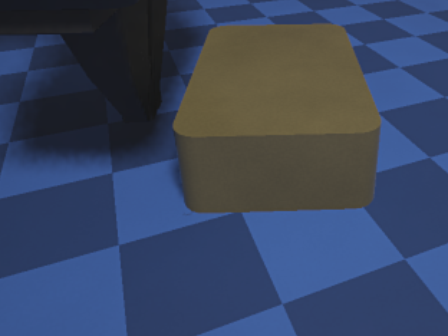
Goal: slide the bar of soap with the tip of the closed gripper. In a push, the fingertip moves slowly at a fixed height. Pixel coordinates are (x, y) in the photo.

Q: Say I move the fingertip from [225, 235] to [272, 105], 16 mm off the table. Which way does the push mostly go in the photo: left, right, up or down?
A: up

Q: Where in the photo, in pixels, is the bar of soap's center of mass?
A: [278, 98]

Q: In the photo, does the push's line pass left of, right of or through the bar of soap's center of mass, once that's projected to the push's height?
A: Through it

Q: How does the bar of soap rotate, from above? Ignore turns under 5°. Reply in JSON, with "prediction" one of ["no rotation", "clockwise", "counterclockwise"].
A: {"prediction": "no rotation"}
